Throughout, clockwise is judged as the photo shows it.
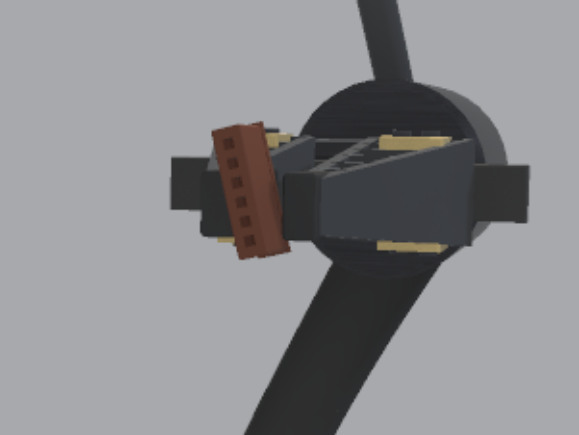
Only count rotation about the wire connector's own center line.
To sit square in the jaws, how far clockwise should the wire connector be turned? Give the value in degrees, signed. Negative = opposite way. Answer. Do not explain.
+14
